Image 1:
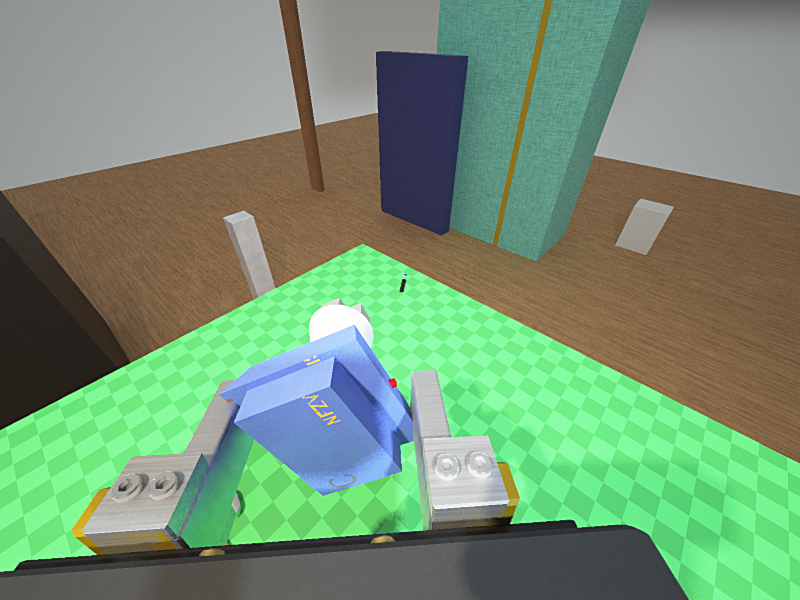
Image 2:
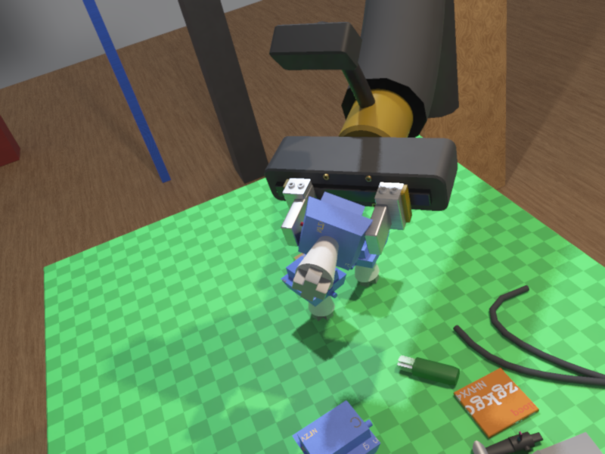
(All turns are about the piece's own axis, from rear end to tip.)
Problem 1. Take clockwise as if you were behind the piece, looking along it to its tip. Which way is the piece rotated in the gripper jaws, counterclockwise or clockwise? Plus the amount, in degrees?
counterclockwise, 23.9°
